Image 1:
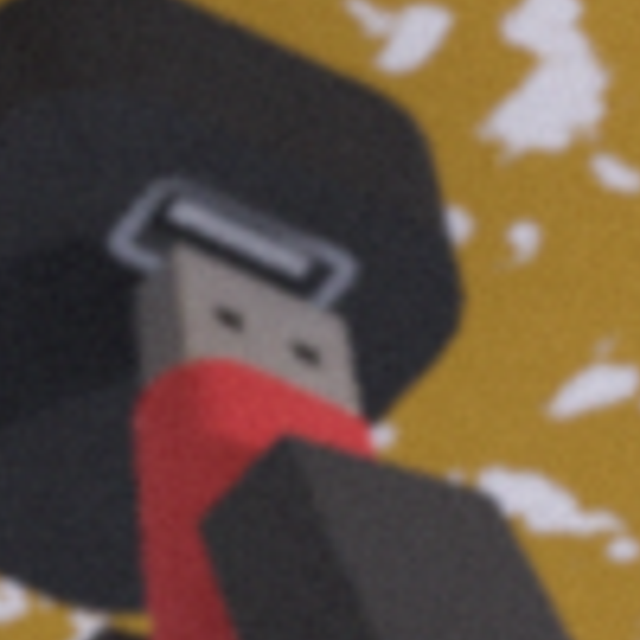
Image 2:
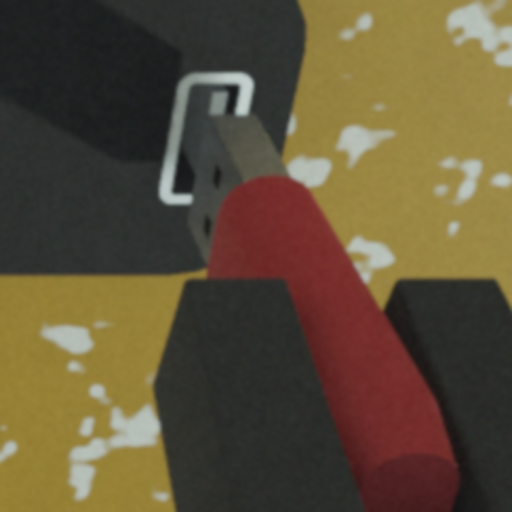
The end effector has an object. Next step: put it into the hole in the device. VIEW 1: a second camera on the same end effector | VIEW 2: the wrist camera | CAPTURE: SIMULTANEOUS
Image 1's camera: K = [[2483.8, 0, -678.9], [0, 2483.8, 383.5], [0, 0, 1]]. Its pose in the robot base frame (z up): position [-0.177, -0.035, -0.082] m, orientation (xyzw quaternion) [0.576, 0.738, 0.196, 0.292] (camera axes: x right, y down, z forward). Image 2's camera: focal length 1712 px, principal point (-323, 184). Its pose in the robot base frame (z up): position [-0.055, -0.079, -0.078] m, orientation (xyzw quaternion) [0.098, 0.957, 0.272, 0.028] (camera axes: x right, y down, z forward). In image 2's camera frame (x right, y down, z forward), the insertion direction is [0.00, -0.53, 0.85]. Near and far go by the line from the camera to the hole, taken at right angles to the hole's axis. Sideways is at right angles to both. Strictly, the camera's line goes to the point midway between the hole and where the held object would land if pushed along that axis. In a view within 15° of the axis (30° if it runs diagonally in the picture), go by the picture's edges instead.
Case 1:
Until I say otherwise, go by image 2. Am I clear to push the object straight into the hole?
Yes. It's lined up and straight, so guide it straight in.
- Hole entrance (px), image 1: (232, 255)
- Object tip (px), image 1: (238, 305)
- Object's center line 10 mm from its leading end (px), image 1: (251, 406)
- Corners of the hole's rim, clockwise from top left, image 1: (169, 188), (340, 267), (293, 320), (125, 242)
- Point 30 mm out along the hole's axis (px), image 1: (271, 574)
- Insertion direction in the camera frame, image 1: [0.20, -0.63, 0.75]
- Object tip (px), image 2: (220, 169)
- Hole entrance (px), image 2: (205, 140)
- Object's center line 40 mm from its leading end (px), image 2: (367, 452)
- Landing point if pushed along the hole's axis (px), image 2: (205, 140)
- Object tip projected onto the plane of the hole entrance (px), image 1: (232, 255)
